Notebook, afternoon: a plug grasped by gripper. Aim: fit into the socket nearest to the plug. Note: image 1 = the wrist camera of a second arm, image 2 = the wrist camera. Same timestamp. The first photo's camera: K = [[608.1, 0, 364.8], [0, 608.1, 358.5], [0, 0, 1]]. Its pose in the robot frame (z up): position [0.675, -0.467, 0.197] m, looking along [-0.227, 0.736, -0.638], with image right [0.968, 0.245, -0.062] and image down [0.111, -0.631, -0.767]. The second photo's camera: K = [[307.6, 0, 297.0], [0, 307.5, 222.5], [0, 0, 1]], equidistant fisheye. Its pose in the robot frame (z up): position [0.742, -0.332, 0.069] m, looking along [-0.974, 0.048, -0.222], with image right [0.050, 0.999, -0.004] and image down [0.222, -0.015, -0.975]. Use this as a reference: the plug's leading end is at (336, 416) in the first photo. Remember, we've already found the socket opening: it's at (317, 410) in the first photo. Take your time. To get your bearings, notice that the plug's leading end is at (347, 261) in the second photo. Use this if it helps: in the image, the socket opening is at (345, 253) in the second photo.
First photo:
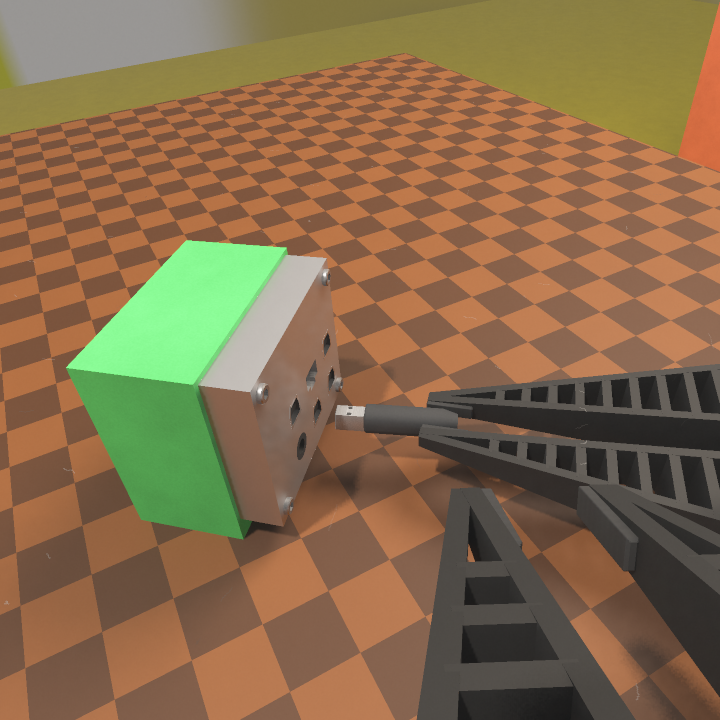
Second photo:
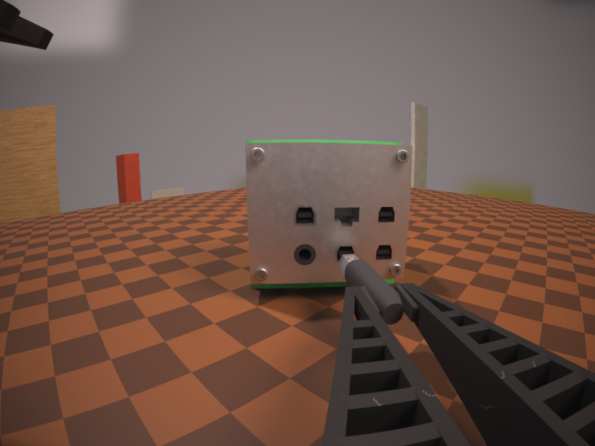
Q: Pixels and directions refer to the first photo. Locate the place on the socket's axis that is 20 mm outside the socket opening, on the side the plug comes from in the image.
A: (364, 416)

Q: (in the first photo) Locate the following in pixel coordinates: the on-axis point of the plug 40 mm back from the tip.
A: (434, 422)

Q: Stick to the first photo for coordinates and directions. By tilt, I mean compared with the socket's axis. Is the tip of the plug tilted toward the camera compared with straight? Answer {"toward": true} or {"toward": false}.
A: {"toward": true}

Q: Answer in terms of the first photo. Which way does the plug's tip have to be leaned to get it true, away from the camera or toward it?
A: Away

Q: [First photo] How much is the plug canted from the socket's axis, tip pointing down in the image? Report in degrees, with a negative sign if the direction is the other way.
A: 4

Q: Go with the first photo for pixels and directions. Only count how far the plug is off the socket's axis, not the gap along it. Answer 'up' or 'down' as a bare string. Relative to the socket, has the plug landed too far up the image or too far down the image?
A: down

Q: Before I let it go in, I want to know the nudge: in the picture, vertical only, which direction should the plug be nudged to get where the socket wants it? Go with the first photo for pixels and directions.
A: Up

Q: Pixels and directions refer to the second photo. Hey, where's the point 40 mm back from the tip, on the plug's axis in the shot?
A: (382, 301)

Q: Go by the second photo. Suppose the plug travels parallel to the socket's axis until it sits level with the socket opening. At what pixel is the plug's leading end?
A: (343, 255)

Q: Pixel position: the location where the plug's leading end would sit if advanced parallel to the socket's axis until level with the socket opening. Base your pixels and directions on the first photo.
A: (317, 413)

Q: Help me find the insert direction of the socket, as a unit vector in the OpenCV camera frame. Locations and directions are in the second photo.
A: [-0.05, -0.22, 0.97]

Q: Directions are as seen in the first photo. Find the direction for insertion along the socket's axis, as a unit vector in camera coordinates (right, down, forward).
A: [-0.97, -0.11, 0.23]

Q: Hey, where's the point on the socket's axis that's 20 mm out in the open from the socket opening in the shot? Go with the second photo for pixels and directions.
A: (354, 268)

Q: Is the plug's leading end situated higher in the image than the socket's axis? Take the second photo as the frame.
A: no
